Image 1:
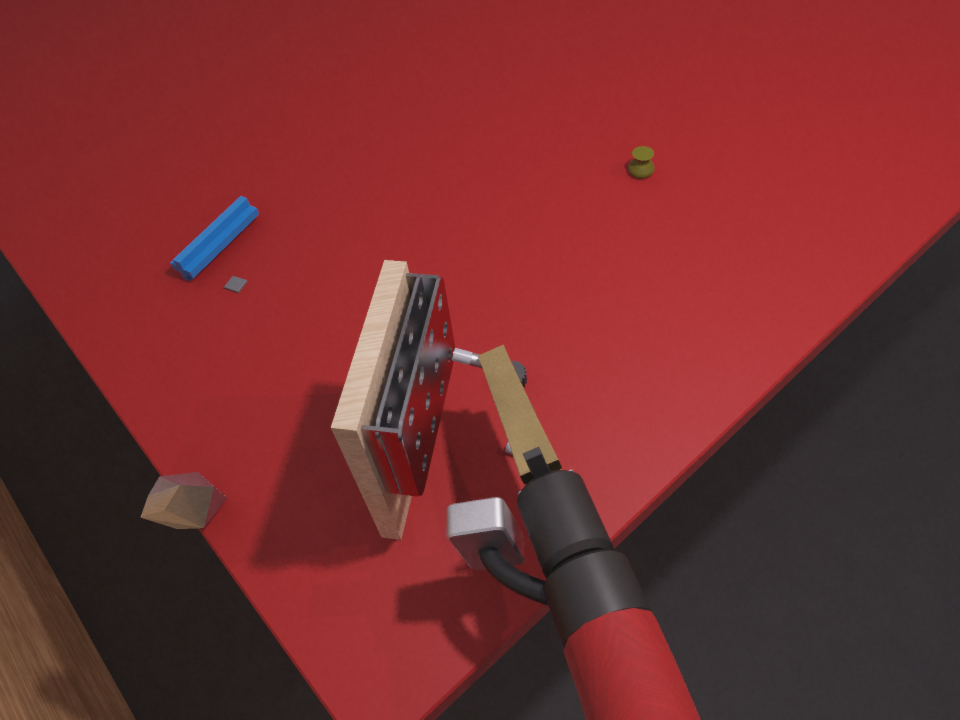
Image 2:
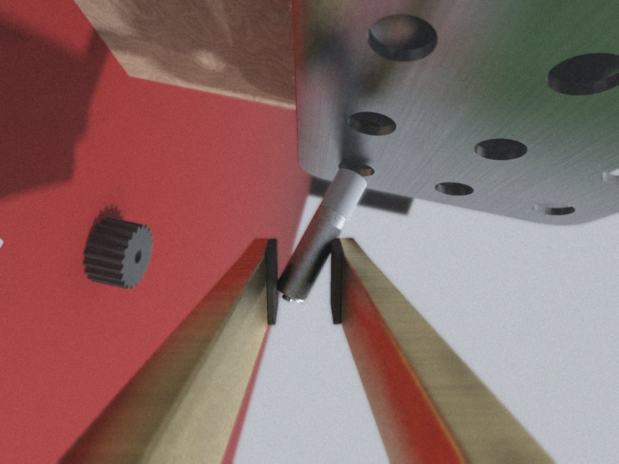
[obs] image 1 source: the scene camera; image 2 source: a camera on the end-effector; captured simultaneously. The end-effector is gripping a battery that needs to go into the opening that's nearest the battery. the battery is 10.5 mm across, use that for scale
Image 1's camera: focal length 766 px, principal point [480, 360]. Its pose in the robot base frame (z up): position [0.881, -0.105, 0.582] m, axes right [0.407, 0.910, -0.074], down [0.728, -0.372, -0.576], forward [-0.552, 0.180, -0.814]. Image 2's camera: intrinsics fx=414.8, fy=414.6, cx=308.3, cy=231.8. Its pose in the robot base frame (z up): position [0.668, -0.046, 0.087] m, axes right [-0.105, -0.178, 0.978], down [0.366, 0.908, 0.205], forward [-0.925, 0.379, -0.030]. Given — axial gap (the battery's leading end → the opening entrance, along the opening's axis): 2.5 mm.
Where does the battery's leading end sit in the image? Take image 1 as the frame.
[453, 354]
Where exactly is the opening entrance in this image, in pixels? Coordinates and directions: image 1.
[449, 354]
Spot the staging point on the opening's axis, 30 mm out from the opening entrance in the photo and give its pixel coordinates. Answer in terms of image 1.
[487, 357]
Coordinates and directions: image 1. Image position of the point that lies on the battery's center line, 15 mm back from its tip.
[471, 358]
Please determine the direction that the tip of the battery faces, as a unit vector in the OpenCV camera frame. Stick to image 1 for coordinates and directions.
[-0.96, -0.26, -0.07]
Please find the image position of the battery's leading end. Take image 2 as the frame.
[352, 176]
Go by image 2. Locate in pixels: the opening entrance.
[356, 169]
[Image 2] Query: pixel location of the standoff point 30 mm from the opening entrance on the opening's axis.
[338, 258]
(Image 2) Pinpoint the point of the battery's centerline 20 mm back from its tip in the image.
[324, 229]
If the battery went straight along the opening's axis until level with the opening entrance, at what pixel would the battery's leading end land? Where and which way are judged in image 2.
[354, 169]
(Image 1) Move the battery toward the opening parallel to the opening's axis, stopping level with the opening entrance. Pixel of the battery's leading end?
[450, 353]
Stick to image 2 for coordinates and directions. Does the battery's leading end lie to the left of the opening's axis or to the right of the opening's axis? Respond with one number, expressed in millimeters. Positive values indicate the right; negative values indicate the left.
-0.5
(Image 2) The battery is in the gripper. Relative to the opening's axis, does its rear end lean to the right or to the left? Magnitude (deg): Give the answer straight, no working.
16.1° left
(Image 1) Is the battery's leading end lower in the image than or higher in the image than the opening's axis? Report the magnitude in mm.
0.4 mm higher
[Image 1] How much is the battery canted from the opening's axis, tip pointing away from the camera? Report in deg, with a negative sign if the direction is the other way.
-13.0
